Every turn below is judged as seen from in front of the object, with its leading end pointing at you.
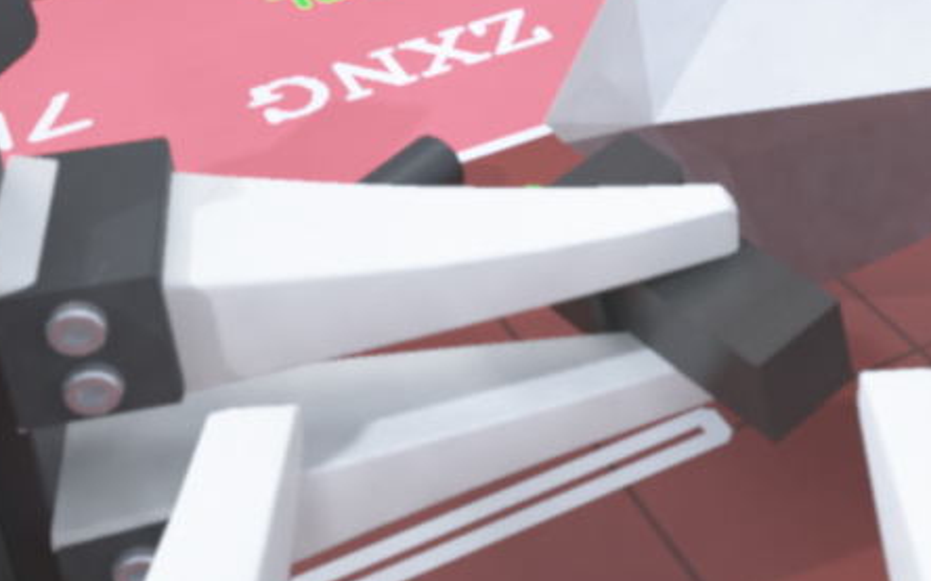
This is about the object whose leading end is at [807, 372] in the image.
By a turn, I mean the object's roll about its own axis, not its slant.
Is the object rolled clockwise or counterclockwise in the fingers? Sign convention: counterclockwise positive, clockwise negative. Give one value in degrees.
10
